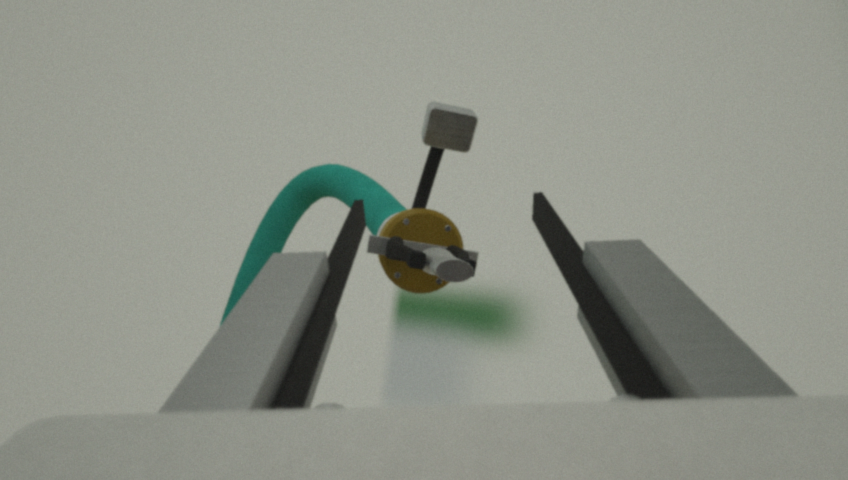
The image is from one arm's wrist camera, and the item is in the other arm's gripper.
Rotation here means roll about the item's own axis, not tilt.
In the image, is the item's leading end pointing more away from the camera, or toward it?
Toward
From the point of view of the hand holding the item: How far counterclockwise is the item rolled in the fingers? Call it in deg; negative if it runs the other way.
-5
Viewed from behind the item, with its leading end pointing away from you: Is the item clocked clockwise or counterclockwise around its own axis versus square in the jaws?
Clockwise
